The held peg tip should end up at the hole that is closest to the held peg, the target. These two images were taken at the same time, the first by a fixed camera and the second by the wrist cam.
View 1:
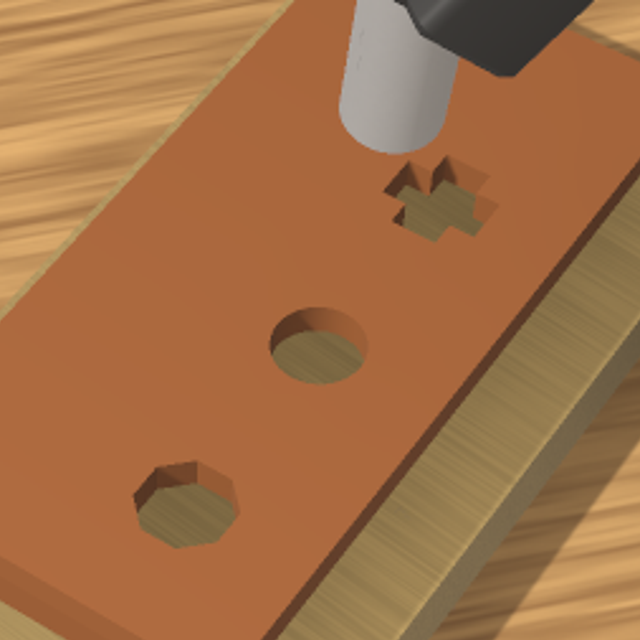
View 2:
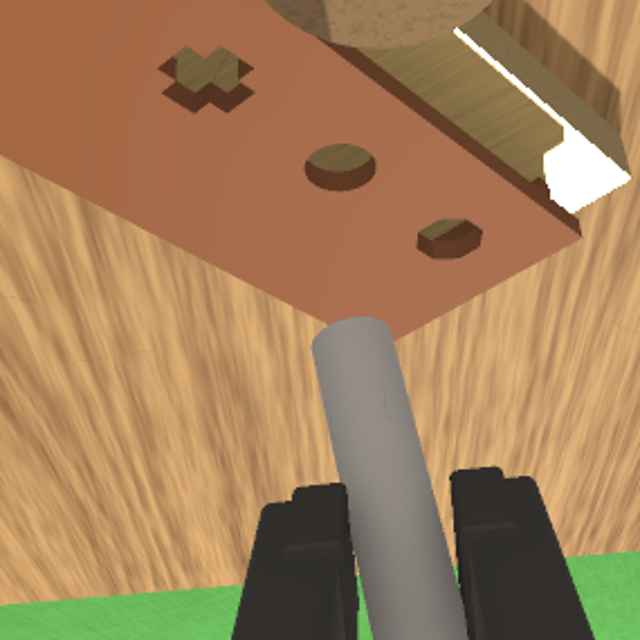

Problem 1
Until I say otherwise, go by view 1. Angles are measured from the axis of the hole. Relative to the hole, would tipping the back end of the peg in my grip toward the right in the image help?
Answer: No
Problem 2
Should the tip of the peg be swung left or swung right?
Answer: It should be swung right.
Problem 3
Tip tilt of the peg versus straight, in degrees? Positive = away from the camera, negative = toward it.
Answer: +7°
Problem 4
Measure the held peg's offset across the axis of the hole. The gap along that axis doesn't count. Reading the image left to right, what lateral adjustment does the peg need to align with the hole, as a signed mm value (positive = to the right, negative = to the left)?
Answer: -6 mm
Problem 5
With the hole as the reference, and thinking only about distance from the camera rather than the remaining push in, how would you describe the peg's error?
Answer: Further from the camera than the target
